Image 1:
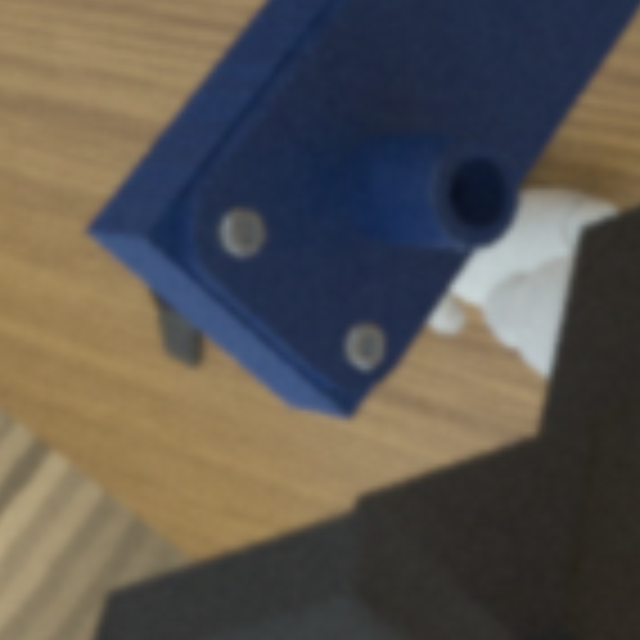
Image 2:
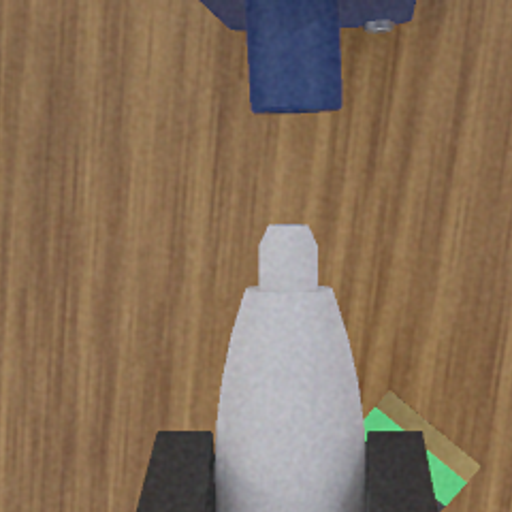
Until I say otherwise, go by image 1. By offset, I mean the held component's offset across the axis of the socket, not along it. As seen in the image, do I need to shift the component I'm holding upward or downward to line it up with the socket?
upward

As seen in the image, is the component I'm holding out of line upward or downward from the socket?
downward

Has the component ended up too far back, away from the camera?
No

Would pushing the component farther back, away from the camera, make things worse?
No
